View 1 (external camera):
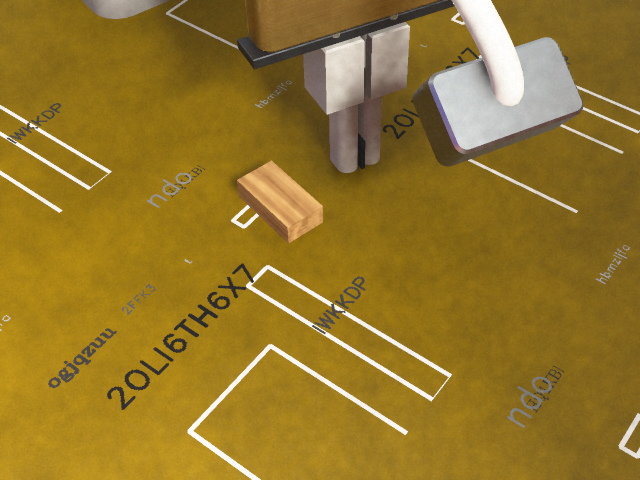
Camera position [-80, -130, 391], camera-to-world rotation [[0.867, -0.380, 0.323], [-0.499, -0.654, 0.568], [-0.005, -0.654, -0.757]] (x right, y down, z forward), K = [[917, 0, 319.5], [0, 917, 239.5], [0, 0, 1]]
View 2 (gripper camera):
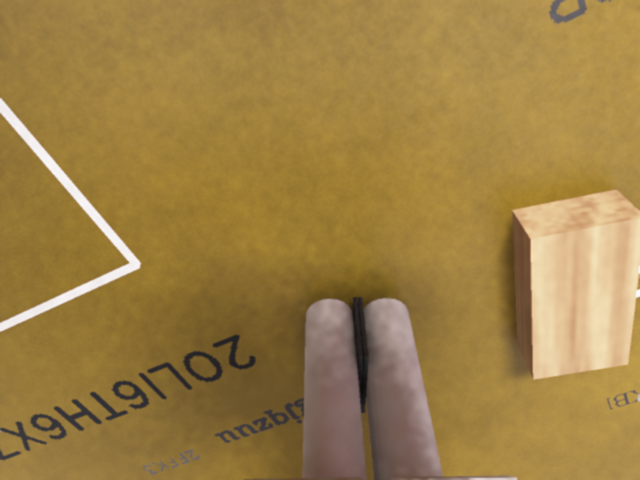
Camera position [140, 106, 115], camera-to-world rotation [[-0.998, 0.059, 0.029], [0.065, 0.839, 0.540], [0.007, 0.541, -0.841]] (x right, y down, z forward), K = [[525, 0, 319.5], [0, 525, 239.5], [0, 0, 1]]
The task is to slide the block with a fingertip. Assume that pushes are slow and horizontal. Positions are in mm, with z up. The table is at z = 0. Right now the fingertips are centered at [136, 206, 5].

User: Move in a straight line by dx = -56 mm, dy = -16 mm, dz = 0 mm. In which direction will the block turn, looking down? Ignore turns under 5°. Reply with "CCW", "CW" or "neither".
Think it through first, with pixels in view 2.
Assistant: The push goes from [356, 324] to [572, 265].
In view 2, it goes mostly right.
The center of mass is at [572, 290]. Projected to the push's height, it's at [569, 285].
The push's line passes above the center of mass.
Pushing right, above the center of mass, turns it clockwise.
Answer: CW
